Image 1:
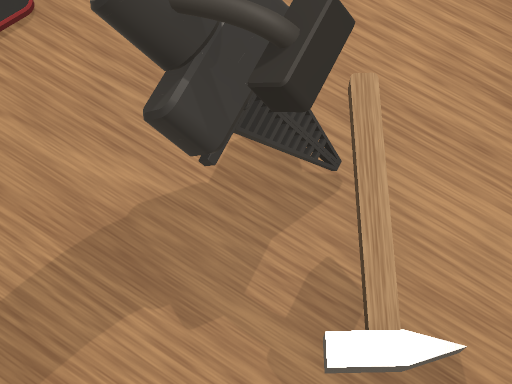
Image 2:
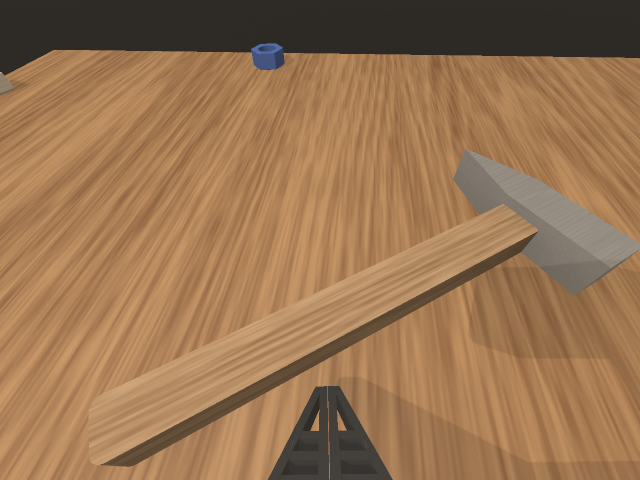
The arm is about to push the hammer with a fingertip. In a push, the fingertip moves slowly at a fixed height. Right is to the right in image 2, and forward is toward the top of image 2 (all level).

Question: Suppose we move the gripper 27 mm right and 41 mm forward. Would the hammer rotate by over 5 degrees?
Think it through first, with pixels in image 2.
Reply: The push goes from (327, 392) to (394, 278).
In image 2, it goes mostly up.
The center of mass is at (516, 229).
The push's line passes left of the center of mass.
Pushing up, left of the center of mass, turns it clockwise.
Answer: Yes.

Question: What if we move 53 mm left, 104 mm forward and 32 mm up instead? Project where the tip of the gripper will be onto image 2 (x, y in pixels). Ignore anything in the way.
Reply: (208, 124)

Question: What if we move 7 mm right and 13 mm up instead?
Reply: (352, 381)
